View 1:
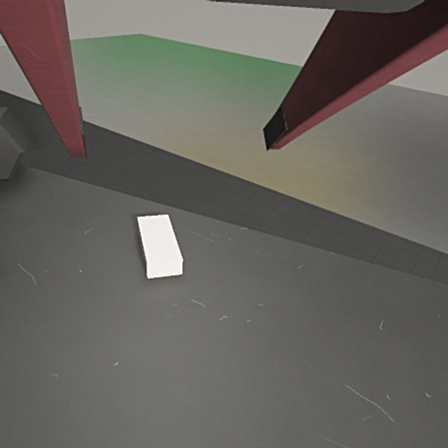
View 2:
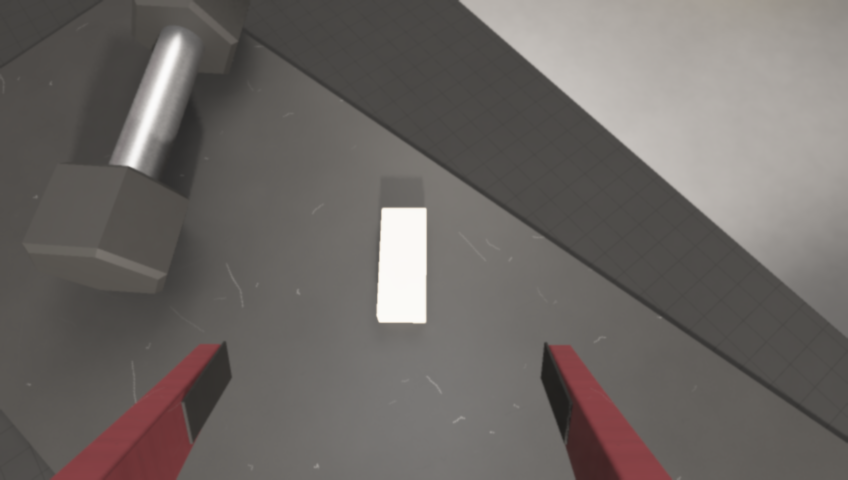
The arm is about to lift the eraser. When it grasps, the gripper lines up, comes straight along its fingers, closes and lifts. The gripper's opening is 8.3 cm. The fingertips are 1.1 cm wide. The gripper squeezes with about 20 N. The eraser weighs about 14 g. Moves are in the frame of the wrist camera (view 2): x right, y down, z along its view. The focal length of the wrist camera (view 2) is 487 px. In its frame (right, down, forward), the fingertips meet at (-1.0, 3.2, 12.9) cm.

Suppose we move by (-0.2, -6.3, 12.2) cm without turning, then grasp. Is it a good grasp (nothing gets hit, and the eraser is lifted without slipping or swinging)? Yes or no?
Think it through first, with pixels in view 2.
Open fingertips: (319, 179) and (480, 180)
Their height above the table: 2.4 cm
Way in: clear.
Between the pads: nothing. They close 1.0 cm to the side of it.
Answer: No
